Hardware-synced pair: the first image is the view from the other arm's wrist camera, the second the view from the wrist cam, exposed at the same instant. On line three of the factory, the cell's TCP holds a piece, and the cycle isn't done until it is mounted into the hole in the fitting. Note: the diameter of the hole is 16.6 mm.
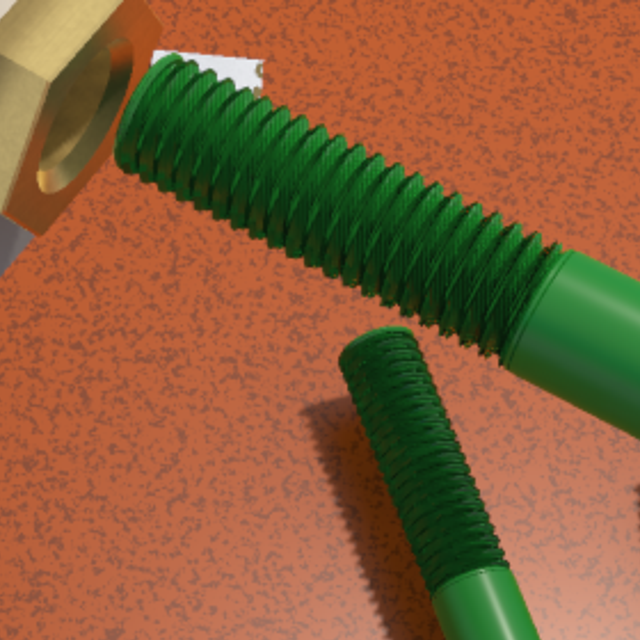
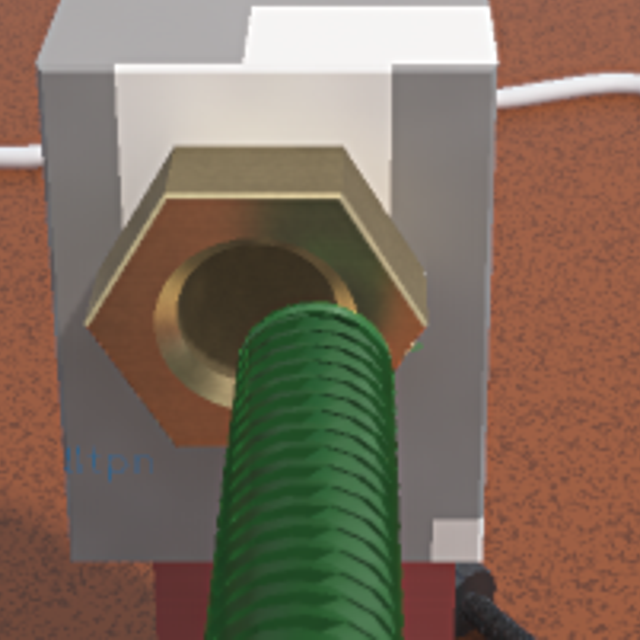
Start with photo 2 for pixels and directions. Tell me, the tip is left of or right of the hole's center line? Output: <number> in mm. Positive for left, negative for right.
-6

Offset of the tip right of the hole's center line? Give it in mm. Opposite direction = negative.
6

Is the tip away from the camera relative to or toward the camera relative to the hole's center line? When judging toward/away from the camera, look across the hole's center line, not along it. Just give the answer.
away

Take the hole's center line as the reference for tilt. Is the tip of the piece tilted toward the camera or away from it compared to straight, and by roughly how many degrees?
Away from the camera, 3°

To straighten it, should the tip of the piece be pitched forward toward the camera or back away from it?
The tip should be pitched forward toward the camera.

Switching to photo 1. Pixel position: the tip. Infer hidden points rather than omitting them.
(145, 110)

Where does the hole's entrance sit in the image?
(86, 117)

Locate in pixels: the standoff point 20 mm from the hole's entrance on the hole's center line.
(227, 195)

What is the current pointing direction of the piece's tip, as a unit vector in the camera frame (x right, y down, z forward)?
[-0.82, -0.49, 0.29]

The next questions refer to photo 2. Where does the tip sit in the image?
(315, 367)

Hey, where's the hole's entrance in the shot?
(256, 326)

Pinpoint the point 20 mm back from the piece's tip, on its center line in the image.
(310, 497)

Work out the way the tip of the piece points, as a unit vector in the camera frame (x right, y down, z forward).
[-0.01, -0.30, 0.95]

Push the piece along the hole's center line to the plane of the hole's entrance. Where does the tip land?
(316, 339)

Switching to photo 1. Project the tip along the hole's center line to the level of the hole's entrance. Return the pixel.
(114, 92)

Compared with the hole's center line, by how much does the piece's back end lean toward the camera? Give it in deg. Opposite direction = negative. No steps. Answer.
2

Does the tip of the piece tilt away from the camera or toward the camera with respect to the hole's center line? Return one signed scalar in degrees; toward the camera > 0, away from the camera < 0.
-2

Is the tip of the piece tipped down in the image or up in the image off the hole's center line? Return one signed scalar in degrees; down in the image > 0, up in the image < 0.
2
